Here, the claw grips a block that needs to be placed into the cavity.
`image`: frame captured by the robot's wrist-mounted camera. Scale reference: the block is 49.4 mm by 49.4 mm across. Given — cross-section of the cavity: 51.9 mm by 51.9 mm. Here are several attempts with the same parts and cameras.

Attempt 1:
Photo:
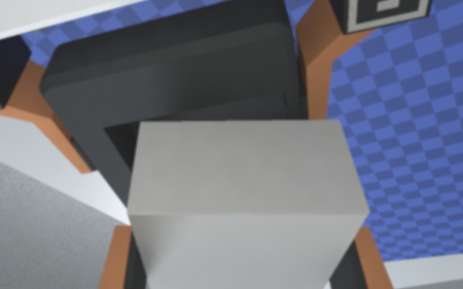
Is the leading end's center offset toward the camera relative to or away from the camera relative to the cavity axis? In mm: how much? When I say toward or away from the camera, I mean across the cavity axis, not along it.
Toward, 3.8 mm
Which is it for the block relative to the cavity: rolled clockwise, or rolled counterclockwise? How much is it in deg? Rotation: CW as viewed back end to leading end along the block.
Clockwise, 14 degrees
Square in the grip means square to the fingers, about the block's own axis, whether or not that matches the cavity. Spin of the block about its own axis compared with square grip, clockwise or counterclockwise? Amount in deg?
0 degrees
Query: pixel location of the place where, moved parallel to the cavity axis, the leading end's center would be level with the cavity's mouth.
[232, 160]
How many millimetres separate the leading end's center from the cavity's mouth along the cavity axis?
7.5 mm

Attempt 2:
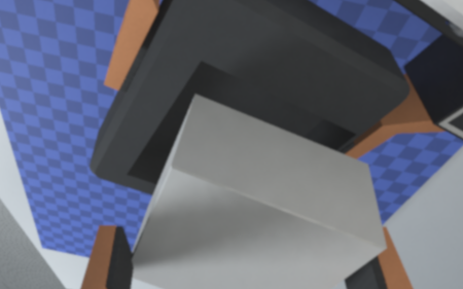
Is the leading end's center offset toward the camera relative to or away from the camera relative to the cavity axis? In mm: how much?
Away, 3.9 mm
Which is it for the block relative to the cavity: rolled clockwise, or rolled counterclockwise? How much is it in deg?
Counterclockwise, 10 degrees
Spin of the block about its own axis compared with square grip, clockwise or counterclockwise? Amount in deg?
Clockwise, 21 degrees
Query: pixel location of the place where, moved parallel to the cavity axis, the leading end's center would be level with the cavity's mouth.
[242, 163]
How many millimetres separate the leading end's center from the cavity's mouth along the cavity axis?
9.4 mm

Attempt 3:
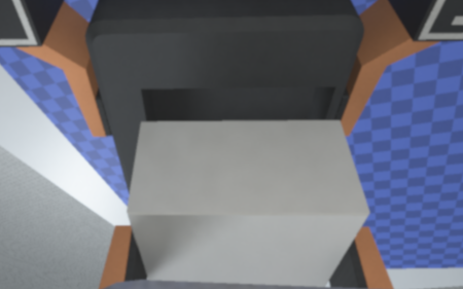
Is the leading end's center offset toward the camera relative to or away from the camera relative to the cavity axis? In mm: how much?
0.0 mm
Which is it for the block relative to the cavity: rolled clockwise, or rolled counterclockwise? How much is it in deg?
0 degrees
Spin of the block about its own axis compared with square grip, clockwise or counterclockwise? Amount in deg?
0 degrees
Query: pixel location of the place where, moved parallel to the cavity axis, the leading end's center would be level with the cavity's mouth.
[232, 152]
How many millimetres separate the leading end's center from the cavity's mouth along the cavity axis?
11.0 mm

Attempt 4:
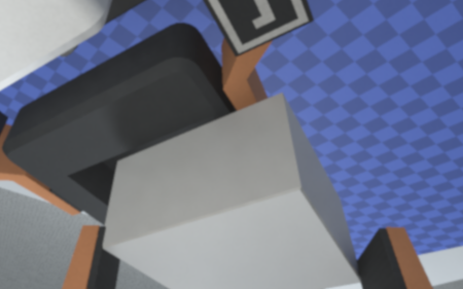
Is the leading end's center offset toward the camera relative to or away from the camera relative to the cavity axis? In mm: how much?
Toward, 11.5 mm
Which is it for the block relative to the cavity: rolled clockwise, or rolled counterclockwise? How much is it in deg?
Counterclockwise, 1 degree
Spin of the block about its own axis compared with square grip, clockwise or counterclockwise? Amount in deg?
Counterclockwise, 30 degrees
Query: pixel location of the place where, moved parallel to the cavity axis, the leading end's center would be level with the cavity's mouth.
[233, 173]
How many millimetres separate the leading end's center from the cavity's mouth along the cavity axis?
2.3 mm

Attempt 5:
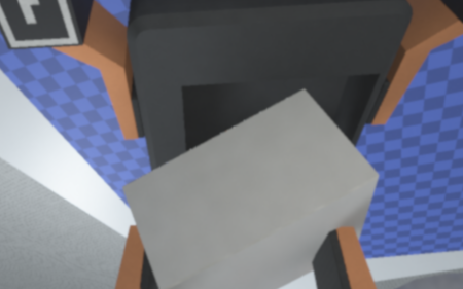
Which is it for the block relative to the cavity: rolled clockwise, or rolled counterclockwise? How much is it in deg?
Counterclockwise, 16 degrees
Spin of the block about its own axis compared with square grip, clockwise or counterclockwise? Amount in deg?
Counterclockwise, 15 degrees
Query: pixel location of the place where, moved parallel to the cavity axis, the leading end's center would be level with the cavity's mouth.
[226, 152]
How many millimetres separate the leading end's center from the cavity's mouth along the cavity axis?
11.8 mm

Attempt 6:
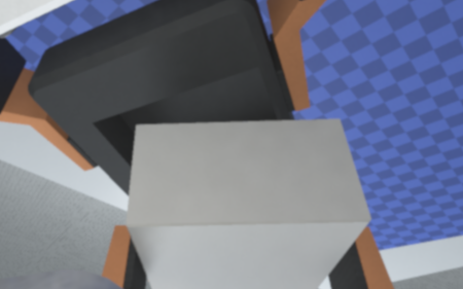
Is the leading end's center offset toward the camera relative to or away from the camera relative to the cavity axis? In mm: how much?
Toward, 3.8 mm
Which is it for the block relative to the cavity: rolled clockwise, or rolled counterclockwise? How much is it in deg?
Clockwise, 22 degrees
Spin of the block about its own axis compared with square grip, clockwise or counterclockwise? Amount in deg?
0 degrees
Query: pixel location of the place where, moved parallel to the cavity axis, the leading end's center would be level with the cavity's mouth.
[230, 145]
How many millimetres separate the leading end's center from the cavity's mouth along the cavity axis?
12.5 mm

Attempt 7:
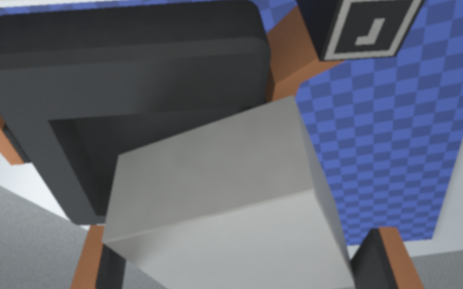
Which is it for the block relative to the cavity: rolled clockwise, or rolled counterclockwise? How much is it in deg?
Counterclockwise, 25 degrees
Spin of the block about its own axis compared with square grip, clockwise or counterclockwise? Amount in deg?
Counterclockwise, 25 degrees
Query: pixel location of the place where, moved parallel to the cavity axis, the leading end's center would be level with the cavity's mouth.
[232, 166]
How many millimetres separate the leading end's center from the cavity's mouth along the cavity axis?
5.1 mm

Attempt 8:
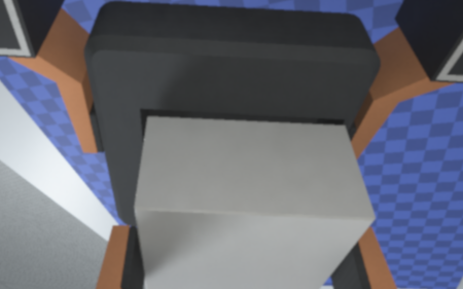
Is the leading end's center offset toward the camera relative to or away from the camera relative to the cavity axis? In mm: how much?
Toward, 0.6 mm
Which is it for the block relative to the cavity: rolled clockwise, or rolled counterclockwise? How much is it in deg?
0 degrees
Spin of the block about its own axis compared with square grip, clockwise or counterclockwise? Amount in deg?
Clockwise, 4 degrees
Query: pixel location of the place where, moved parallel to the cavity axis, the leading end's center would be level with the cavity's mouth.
[233, 175]
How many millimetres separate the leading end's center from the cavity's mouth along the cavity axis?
1.5 mm
